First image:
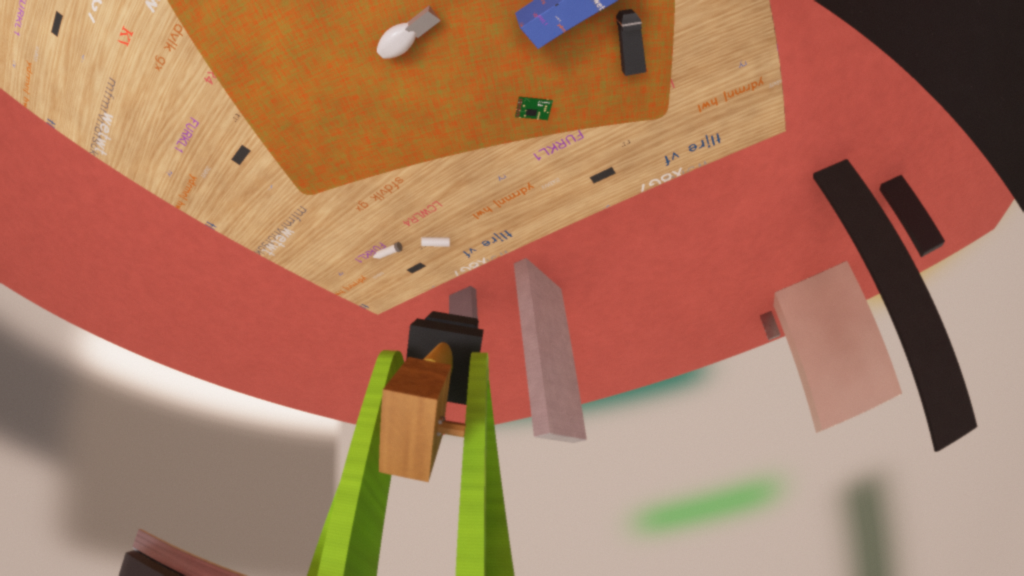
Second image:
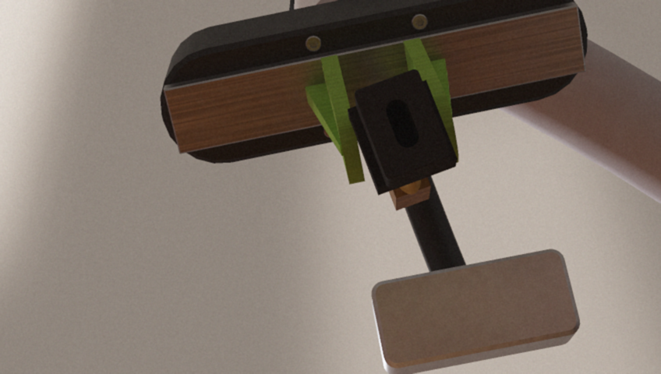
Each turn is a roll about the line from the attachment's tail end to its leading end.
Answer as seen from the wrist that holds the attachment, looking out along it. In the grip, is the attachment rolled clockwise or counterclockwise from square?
clockwise
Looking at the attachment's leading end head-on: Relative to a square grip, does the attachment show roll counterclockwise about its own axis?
yes
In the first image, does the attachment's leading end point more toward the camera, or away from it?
away
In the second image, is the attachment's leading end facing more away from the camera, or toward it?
toward
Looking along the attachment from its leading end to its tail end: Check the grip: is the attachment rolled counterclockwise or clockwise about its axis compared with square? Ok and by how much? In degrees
9° counterclockwise
